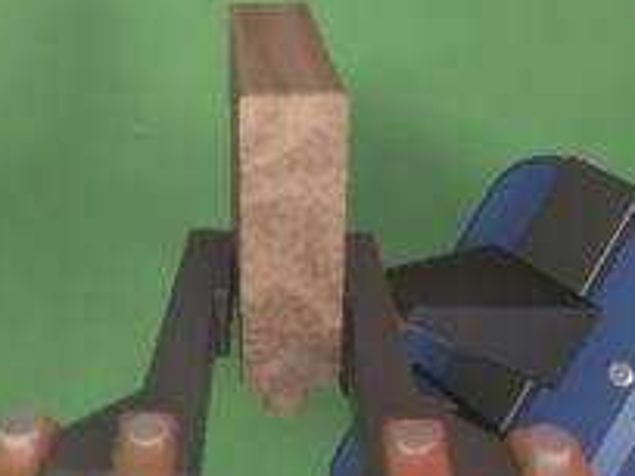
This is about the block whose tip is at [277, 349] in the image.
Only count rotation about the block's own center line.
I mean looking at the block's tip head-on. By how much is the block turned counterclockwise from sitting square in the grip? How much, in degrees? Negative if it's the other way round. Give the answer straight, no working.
-5
